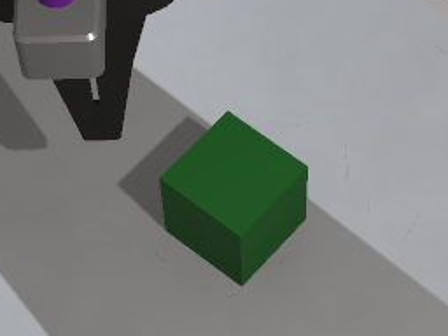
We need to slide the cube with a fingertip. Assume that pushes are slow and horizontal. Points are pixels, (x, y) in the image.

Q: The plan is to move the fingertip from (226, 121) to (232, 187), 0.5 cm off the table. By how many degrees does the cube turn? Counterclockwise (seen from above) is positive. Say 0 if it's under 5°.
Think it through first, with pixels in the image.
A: In the image, it goes mostly down.
The center of mass is at (234, 199). Projected to the push's height, it's at (235, 220).
The push's line passes through the center of mass.
Pushing down, through the center of mass, slides it with almost no turn.
Answer: 0
